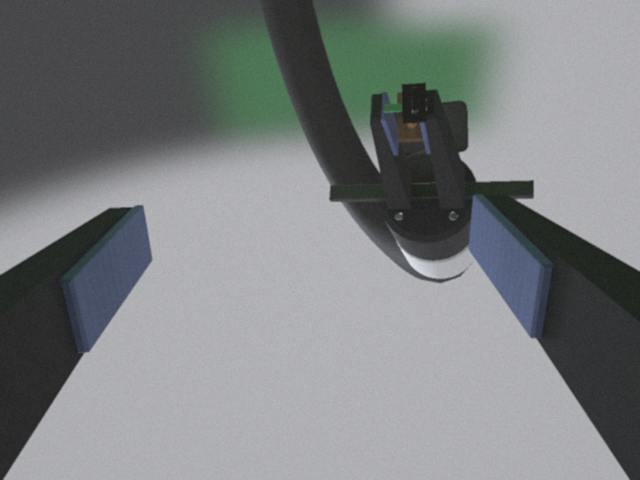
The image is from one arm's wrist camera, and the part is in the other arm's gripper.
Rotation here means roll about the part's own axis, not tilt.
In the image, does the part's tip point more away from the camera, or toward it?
Toward
